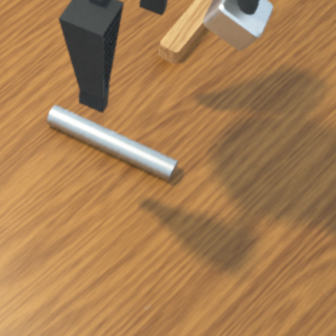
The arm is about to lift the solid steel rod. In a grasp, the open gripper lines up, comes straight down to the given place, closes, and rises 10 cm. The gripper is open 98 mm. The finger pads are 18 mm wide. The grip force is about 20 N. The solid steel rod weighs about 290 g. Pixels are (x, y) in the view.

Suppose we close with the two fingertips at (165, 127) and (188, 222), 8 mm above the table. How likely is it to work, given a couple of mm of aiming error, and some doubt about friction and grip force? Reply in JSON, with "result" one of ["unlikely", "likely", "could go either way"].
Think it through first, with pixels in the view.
Way in: clear.
The fingers overlap it by 12 mm from their tips.
They meet a corner or a slope.
That's too steep for friction to hold.
Answer: {"result": "unlikely"}
